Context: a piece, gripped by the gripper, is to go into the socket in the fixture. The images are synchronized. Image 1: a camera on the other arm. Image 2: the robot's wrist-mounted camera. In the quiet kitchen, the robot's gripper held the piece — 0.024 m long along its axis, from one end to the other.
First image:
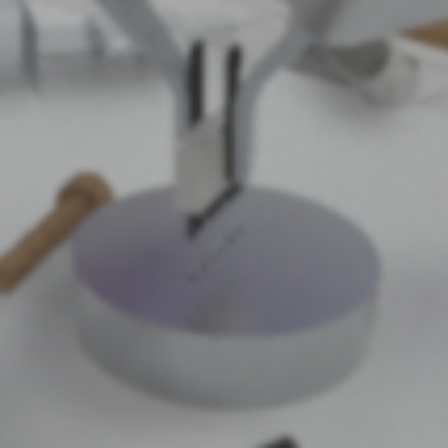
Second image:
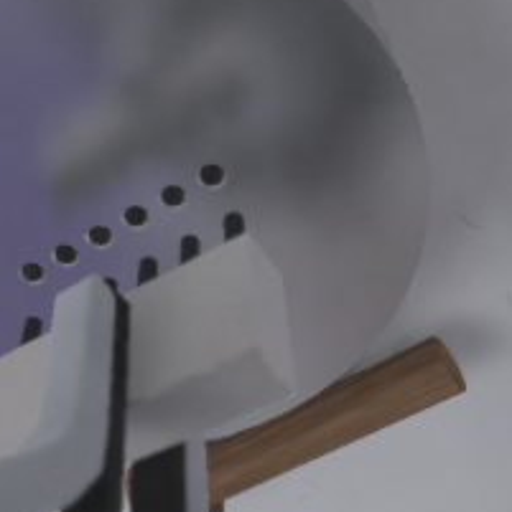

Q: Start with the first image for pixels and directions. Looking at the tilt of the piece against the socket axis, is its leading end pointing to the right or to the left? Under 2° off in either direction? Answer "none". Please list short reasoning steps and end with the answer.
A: Leading end at [215, 214]
20 mm back along its center line: [218, 134]
If it were straight, that would be at [220, 134]
The difference has a component of 2.2 px to the left
At about 4.55 px/mm, that's 2.2 / 4.55 = 0.5 mm
Its rear end leans asin(0.5 / 20) = 1° that way, so its leading end points to the right
Final answer: none
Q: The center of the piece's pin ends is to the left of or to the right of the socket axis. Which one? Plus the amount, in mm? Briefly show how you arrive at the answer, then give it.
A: Leading end at [215, 214], socket at [217, 252]
Gap along the axis ≈ 11.6 mm
Pushed straight in, it lands at [213, 257]
Its miss has a component of 3.6 px to the left
Scale that way ≈ 4.26 px/mm
Offset = 3.6 / 4.26 = 0.8 mm
Final answer: left, 0.8 mm
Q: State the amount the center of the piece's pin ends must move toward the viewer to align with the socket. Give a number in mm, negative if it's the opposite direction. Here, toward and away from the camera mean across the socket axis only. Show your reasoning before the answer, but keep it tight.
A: The first image: leading end at [215, 214], socket at [217, 252]
The second image: leading end at [128, 274], socket at [117, 227]
Let g be the gap along the axis, d the offset away from the first image's camera, and s the offset to the right in the first image
s ≈ -0.8 mm
In the first image it looks 8.7 mm out along the axis: 0.87 g + 0.5 d = 8.7
In the second image it looks 4.7 mm out along the axis: 0.55 g + 0.76 d - 0.35 s = 4.7
Solving: g = 11.4 mm, d = -2.4 mm
Final answer: -2.4
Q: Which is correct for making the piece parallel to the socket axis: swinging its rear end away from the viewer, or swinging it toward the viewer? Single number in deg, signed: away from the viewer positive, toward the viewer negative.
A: -1
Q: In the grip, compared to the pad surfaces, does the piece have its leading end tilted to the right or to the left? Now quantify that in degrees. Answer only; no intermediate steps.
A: left, 1°
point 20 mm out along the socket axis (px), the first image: [221, 176]
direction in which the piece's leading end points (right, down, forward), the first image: [0.04, 0.89, 0.46]
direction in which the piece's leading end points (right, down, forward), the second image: [0.09, -0.61, 0.79]
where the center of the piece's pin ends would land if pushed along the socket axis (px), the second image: [135, 215]
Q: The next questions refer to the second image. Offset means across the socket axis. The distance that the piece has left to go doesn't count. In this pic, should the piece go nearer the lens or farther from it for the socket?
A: Farther
